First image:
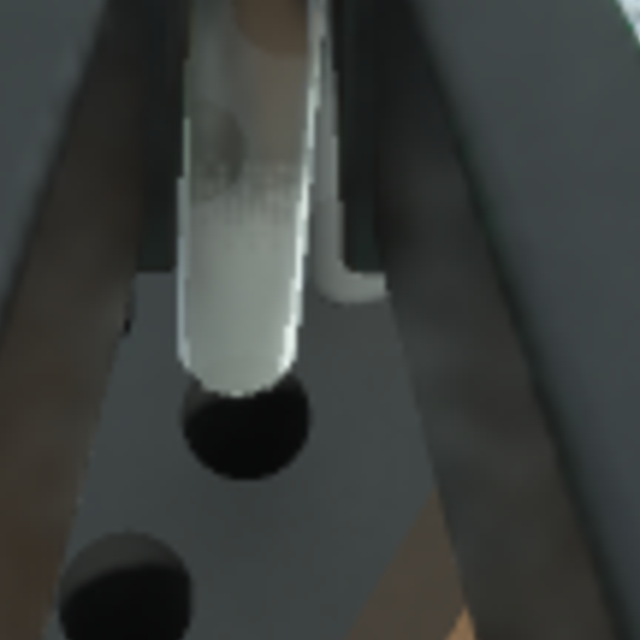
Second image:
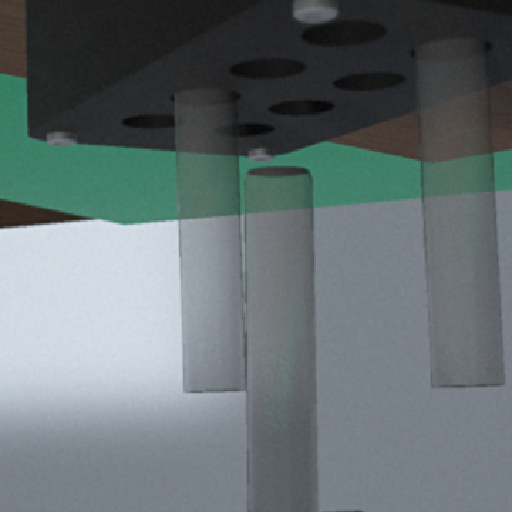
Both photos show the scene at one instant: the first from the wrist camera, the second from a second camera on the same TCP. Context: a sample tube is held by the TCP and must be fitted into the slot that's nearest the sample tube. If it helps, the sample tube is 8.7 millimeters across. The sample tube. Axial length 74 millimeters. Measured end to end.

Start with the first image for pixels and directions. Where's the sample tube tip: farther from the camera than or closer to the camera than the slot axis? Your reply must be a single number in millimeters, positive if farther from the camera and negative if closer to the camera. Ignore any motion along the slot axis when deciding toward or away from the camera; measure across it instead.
-1
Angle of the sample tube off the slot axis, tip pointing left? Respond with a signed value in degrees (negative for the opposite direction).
1
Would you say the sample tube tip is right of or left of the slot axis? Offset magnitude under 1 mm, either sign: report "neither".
neither
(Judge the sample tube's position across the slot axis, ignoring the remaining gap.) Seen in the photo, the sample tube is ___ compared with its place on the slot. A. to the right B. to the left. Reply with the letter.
B
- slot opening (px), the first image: [246, 416]
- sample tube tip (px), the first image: [236, 343]
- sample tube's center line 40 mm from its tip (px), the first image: [252, 32]
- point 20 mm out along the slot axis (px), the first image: [247, 283]
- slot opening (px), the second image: [267, 69]
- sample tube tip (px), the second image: [278, 171]
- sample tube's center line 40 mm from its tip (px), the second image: [282, 494]
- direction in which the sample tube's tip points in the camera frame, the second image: [-0.01, -1.00, 0.07]
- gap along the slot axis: 13 mm
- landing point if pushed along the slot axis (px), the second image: [274, 66]
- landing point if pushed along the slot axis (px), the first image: [235, 430]
